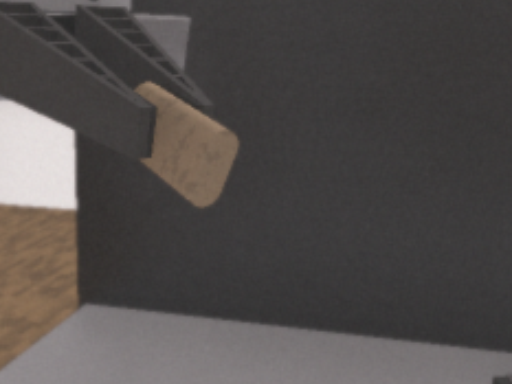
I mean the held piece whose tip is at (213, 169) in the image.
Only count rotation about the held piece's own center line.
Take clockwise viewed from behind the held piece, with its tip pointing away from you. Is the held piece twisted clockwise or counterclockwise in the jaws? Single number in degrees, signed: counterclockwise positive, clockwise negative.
+15
